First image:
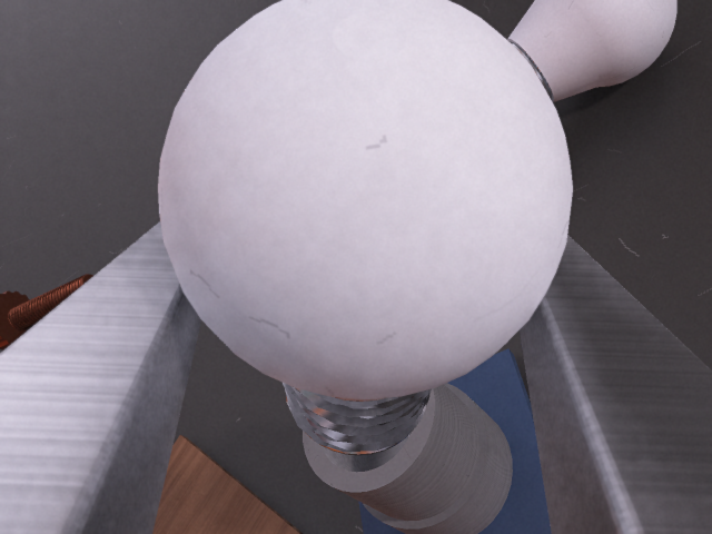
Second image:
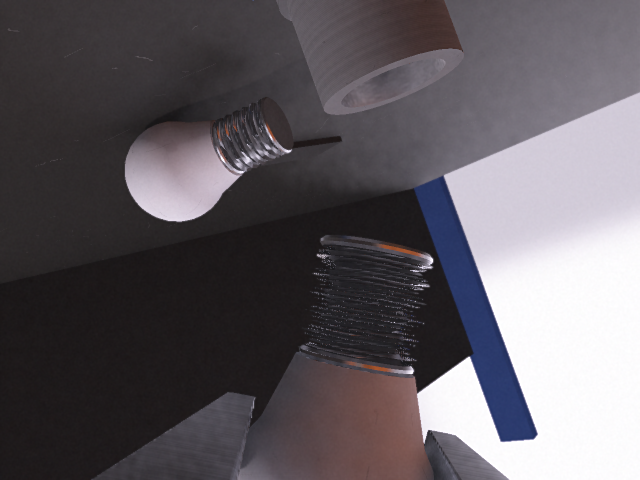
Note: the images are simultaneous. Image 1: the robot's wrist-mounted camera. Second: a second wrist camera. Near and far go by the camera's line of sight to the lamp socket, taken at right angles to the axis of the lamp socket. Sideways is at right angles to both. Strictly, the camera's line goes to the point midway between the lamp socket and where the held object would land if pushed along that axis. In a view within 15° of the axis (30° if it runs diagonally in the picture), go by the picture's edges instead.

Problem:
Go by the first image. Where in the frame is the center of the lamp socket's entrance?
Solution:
[365, 415]

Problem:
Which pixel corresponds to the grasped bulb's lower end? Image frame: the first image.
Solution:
[357, 387]

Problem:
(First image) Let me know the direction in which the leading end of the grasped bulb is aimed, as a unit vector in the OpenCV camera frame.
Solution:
[-0.01, 0.54, 0.84]

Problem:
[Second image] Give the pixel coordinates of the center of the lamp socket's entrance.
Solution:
[393, 84]

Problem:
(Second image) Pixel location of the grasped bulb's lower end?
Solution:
[376, 246]

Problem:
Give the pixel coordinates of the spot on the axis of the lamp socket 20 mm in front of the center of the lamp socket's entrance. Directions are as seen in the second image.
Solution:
[421, 161]

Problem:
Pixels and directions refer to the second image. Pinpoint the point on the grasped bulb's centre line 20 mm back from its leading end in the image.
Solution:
[360, 336]

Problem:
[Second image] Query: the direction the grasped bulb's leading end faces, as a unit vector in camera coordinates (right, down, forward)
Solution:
[0.19, -0.98, 0.10]

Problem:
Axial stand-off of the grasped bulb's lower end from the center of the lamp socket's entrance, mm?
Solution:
35.9 mm

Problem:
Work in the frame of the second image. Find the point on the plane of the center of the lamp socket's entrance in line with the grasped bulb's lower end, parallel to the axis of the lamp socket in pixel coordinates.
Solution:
[322, 94]

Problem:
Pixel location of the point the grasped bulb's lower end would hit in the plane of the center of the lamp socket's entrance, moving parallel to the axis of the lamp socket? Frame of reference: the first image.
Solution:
[440, 449]

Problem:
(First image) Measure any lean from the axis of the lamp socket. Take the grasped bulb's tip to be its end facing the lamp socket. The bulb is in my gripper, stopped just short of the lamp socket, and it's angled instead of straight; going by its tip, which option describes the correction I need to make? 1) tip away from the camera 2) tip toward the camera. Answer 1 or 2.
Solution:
2

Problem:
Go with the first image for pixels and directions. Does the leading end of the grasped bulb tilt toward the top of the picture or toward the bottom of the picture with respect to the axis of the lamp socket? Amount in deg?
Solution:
18° down

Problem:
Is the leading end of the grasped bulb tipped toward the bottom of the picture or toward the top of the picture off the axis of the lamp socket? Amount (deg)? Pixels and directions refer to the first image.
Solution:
18° down

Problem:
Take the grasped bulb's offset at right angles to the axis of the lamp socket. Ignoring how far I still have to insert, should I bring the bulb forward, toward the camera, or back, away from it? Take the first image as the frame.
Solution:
I should bring it back.

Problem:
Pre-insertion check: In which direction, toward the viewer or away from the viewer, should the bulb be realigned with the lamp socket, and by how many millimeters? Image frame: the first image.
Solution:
Away from the viewer, 21.5 mm

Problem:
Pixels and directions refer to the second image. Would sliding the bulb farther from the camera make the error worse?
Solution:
No
